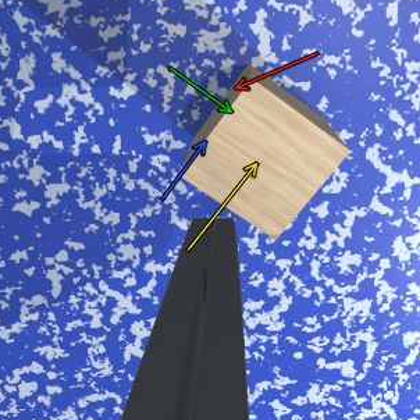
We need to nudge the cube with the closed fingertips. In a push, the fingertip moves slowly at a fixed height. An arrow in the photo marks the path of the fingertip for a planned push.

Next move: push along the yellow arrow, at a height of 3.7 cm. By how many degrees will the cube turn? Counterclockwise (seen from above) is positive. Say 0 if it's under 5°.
0
